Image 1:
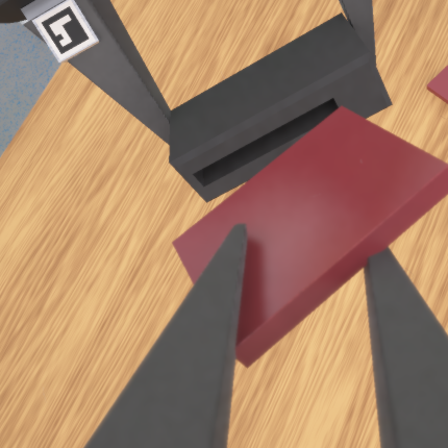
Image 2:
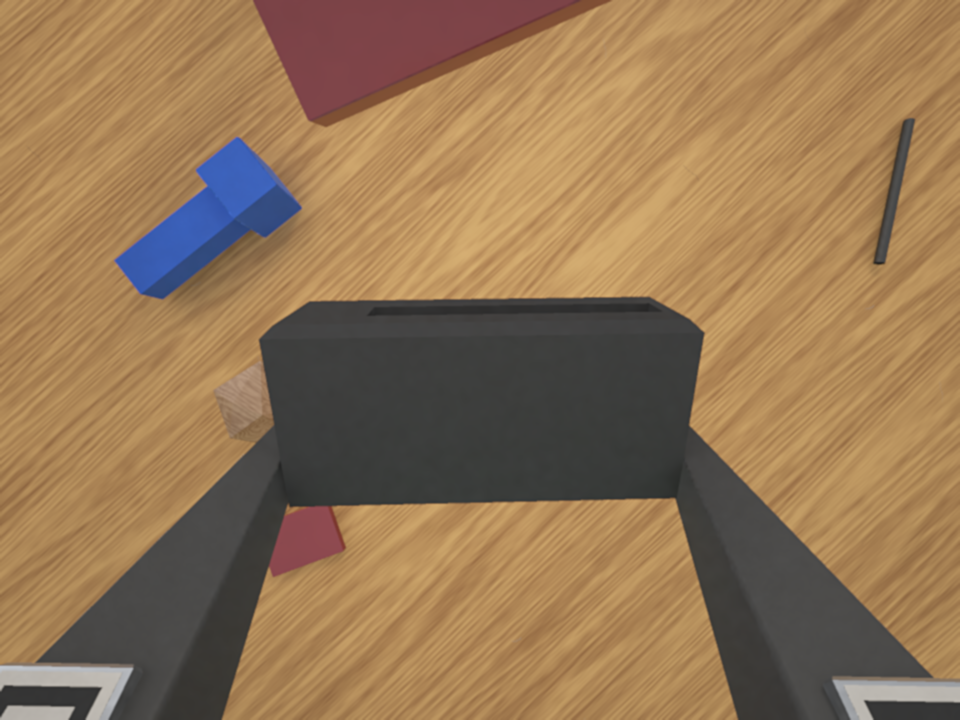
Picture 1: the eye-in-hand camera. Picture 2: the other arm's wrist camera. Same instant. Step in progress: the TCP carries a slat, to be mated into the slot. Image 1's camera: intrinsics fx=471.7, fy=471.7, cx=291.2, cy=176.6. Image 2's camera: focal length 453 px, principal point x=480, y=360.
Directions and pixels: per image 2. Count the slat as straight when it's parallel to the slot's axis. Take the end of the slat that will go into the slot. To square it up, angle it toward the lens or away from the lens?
Toward the lens

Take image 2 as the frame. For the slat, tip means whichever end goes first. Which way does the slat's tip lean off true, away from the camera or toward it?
Away

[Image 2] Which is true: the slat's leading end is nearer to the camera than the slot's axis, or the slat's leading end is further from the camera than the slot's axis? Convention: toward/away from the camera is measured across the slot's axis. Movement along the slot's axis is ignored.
Nearer

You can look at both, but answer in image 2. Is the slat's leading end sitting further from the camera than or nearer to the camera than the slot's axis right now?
Nearer
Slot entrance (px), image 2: x=514, y=309
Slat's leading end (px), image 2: x=509, y=39

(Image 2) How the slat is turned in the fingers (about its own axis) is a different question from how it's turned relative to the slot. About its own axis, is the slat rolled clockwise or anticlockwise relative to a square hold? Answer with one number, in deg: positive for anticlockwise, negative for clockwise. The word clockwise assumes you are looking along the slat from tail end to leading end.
29
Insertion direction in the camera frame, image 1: [-0.18, -0.63, 0.76]
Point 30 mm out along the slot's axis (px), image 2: x=517, y=137
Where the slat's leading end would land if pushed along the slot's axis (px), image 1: x=247, y=103
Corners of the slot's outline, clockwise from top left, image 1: x=192, y=174, x=333, y=97, x=341, y=113, x=203, y=187
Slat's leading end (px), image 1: x=265, y=180

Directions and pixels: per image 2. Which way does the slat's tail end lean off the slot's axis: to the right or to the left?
Left

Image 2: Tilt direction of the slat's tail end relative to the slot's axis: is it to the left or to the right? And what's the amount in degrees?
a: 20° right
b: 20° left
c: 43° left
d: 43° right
b
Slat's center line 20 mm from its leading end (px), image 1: x=303, y=218
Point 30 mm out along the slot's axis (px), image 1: x=280, y=202
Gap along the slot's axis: 39.4 mm
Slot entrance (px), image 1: x=265, y=144

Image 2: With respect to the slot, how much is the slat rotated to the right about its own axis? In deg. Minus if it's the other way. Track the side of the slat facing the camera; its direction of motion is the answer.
-1
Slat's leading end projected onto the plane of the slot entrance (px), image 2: x=505, y=335

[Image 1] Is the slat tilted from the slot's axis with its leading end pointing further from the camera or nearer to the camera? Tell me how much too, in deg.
8° further

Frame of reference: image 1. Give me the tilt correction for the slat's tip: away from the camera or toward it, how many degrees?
Toward the camera, 8°
